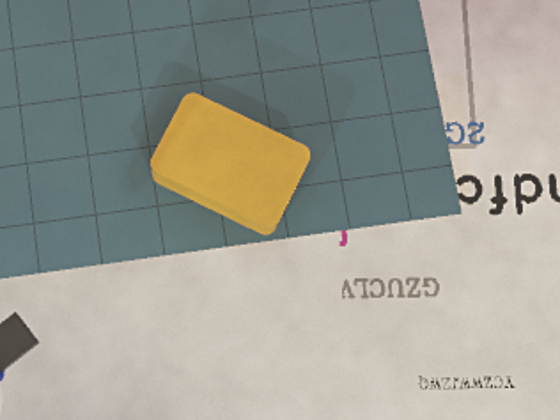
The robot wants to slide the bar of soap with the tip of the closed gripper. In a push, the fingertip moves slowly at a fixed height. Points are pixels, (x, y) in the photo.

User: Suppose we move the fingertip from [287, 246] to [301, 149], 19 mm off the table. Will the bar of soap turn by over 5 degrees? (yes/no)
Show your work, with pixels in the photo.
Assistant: In the photo, it goes mostly up.
The center of mass is at [229, 164]. Projected to the push's height, it's at [230, 160].
The push's line passes right of the center of mass.
Pushing up, right of the center of mass, turns it counterclockwise.
Answer: yes
